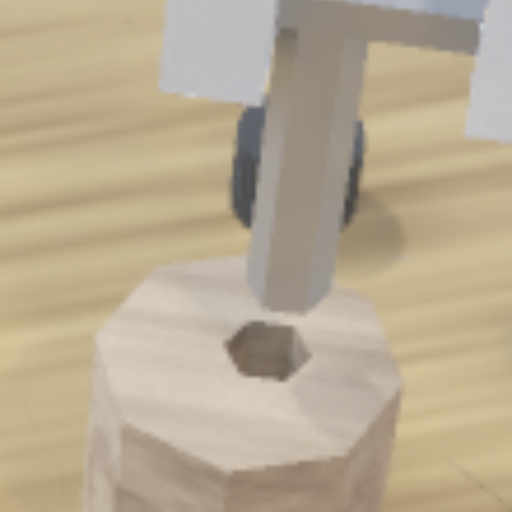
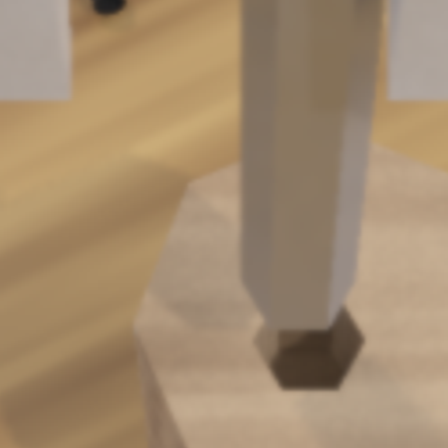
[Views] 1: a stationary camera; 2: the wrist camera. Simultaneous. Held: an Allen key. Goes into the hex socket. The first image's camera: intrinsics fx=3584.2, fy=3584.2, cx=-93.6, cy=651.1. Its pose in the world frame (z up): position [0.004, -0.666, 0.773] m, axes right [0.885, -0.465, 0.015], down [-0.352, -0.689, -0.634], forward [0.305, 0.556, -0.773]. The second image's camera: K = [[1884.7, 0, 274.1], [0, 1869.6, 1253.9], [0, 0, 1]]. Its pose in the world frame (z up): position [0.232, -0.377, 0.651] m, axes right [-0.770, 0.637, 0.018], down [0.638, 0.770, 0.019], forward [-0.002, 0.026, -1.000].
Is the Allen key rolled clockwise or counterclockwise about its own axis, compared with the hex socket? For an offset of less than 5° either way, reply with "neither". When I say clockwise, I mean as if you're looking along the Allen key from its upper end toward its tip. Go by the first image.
neither

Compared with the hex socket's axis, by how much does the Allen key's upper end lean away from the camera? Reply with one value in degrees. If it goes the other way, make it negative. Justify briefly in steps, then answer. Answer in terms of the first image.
If it were straight, the Allen key would be seen about 46° from end-on
It's seen about 43° from end-on
Its upper end leans 46 - 43 = 3° toward the camera, so its tip points away from the camera
Final answer: -3

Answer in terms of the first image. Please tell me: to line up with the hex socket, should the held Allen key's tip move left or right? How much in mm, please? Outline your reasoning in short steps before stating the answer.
Tip at (287, 289), hex socket at (267, 350)
Gap along the axis ≈ 10.1 mm
Pushed straight in, it lands at (279, 352)
Its miss has a component of 11.5 px right
Scale that way ≈ 8.83 px/mm
Offset = 11.5 / 8.83 = 1.3 mm
Final answer: left, 1.3 mm
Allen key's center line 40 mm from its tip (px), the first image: (324, 24)
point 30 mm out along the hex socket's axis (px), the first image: (293, 155)
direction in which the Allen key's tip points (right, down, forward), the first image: [-0.01, 0.60, 0.80]
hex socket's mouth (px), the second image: (309, 340)
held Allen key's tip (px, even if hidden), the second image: (298, 285)
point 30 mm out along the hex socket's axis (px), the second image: (324, 151)
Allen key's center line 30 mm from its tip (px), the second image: (309, 48)
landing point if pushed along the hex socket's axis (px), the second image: (294, 341)

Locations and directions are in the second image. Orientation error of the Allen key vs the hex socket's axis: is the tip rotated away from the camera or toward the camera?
toward

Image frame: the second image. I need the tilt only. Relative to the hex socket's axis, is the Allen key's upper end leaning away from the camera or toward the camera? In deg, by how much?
away, 3°
